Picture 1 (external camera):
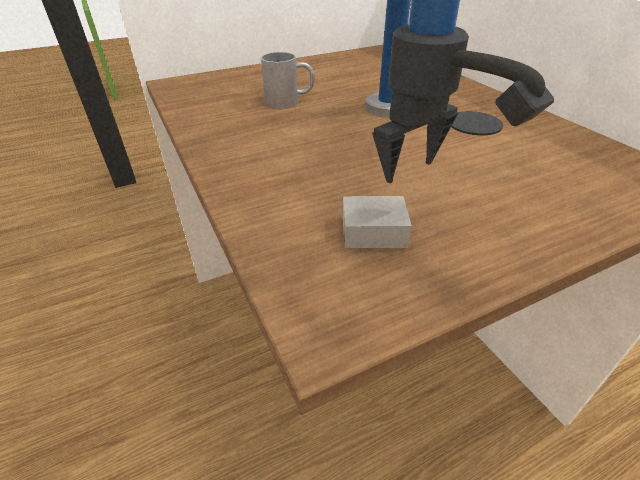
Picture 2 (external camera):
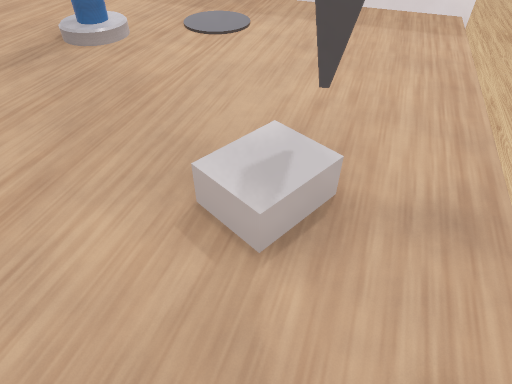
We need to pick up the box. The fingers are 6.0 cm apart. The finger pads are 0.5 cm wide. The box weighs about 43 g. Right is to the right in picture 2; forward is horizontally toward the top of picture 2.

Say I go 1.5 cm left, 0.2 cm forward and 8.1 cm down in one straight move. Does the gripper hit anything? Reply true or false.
true
